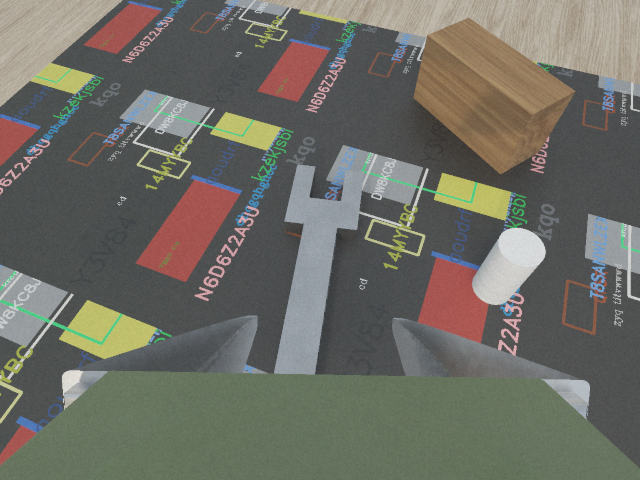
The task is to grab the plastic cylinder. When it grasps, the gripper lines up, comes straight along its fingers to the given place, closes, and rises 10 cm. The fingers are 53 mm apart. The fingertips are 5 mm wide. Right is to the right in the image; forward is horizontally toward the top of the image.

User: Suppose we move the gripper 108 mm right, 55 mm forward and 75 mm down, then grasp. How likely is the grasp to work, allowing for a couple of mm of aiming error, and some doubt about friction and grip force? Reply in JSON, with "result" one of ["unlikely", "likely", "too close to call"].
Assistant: {"result": "likely"}

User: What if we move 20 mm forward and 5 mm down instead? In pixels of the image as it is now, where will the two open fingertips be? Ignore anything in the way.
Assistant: [262, 282] and [386, 284]

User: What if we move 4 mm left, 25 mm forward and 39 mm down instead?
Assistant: [263, 302] and [369, 304]

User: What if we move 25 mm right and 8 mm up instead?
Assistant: [321, 313] and [461, 315]
